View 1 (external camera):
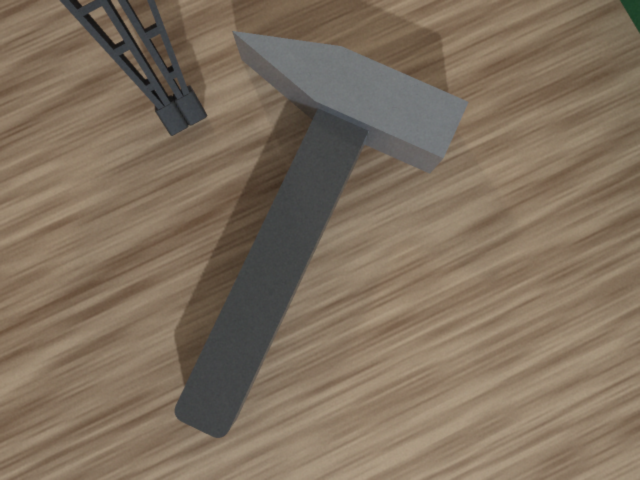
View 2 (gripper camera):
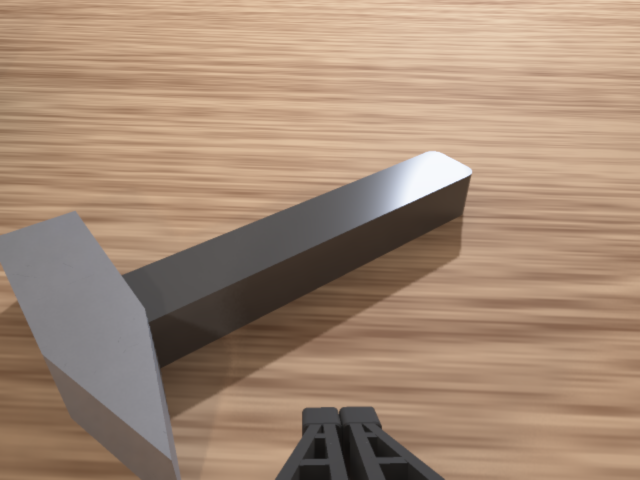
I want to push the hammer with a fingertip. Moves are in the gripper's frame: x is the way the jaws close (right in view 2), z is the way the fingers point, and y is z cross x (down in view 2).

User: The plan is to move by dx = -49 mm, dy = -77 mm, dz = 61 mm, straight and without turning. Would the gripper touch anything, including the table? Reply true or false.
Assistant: true

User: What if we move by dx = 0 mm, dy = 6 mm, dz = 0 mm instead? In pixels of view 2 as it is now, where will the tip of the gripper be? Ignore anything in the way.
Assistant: (339, 457)

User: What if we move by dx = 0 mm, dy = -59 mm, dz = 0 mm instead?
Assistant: (336, 233)

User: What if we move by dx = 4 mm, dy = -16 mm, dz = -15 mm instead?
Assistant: (355, 393)
